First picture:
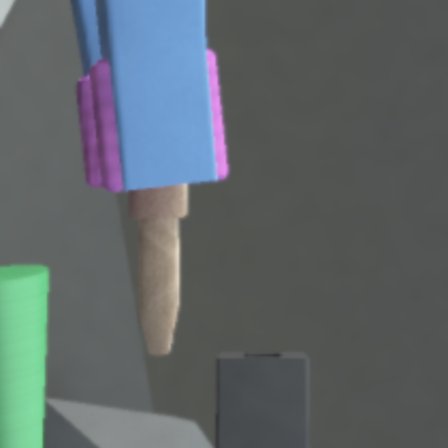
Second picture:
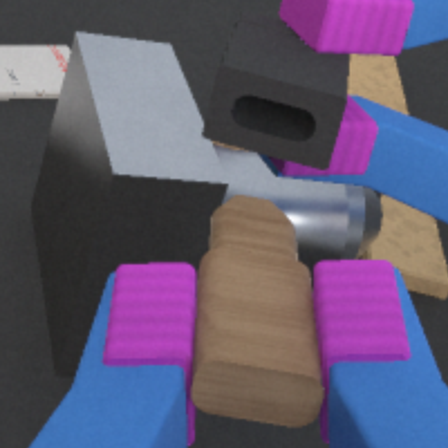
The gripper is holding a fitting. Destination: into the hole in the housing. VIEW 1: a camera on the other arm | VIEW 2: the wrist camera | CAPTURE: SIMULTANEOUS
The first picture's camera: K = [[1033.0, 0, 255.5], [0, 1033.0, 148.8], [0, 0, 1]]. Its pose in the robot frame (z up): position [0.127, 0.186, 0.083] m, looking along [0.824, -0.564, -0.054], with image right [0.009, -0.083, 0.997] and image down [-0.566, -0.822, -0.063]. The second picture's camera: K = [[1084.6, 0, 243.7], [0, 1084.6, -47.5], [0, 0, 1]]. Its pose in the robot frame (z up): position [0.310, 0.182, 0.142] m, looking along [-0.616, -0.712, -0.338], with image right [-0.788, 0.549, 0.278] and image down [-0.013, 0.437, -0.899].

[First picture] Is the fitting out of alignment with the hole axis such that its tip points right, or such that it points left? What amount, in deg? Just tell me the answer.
Right, 1°
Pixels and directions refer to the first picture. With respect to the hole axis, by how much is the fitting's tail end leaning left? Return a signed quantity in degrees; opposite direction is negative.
1
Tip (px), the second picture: (252, 204)
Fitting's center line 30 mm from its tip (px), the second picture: (256, 349)
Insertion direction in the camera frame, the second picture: [0.12, -0.26, 0.96]
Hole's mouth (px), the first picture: (262, 354)
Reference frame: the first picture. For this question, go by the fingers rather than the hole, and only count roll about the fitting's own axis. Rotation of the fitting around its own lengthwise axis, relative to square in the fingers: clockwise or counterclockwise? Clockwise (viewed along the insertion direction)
Clockwise
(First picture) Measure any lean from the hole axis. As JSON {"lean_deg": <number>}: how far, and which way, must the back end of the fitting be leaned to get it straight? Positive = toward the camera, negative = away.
{"lean_deg": -8}
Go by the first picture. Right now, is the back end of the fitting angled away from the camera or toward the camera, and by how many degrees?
Toward the camera, 8 degrees
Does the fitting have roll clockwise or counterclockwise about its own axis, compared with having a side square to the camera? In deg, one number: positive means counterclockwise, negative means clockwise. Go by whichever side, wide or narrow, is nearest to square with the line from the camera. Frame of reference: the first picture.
-4
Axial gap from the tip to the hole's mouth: 1 mm
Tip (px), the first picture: (159, 350)
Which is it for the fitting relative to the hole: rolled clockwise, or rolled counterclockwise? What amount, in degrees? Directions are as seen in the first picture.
Counterclockwise, 1°
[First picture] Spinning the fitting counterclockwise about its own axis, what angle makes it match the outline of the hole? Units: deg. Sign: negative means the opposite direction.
-1
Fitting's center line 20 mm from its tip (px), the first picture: (159, 189)
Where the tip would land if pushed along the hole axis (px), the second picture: (252, 202)
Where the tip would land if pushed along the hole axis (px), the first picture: (159, 355)
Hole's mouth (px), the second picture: (273, 118)
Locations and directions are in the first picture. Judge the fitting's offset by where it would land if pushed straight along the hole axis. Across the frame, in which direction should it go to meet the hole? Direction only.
right
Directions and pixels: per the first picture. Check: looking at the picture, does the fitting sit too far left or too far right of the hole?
Too far left
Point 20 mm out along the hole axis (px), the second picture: (256, 190)
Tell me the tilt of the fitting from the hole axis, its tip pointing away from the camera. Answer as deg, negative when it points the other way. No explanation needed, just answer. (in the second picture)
-1
